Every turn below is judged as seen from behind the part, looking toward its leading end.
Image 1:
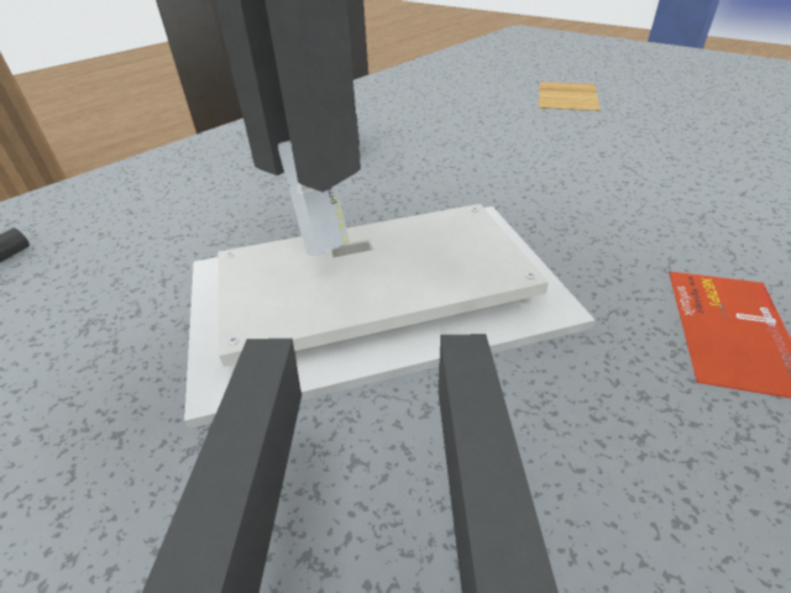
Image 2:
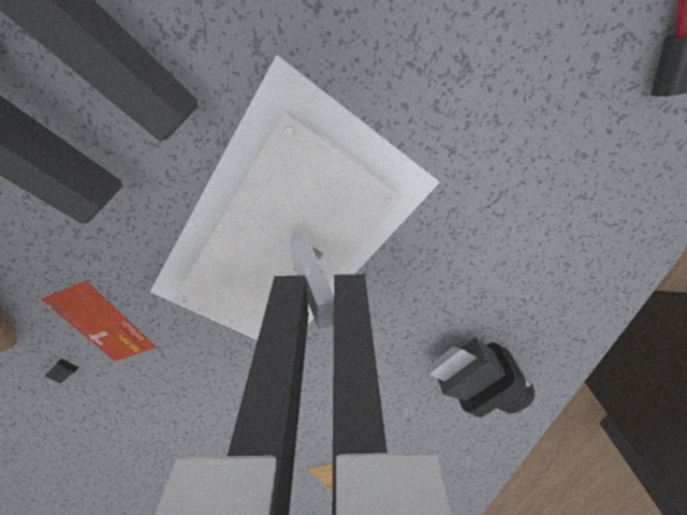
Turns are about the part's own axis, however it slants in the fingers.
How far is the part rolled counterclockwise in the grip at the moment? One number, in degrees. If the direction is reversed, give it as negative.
-2
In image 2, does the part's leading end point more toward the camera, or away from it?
away
